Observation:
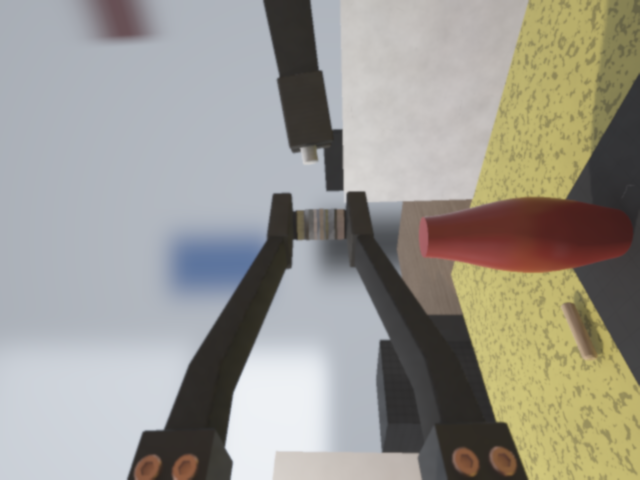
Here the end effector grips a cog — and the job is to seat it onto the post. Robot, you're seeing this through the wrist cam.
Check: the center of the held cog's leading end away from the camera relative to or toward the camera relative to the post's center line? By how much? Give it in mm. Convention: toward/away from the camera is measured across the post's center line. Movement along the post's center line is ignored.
Unclear from this view: probably between 4.0 mm toward and 6.0 mm away. I'd look again from closer, or from another side.
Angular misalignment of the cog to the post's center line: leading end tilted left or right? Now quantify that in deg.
9° right
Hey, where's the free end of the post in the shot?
[311, 162]
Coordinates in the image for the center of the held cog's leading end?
[319, 210]
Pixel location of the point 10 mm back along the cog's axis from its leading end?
[320, 232]
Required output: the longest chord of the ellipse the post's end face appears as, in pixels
15
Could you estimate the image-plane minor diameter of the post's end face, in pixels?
3
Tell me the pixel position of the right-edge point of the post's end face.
[318, 161]
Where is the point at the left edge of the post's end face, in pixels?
[303, 163]
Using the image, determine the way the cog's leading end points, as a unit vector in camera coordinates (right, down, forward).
[-0.02, -1.00, -0.02]
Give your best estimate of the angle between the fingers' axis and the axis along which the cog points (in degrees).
49
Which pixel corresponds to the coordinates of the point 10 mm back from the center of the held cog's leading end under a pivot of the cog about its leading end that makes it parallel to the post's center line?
[323, 232]
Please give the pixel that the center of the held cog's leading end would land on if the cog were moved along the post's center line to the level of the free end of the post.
[310, 162]
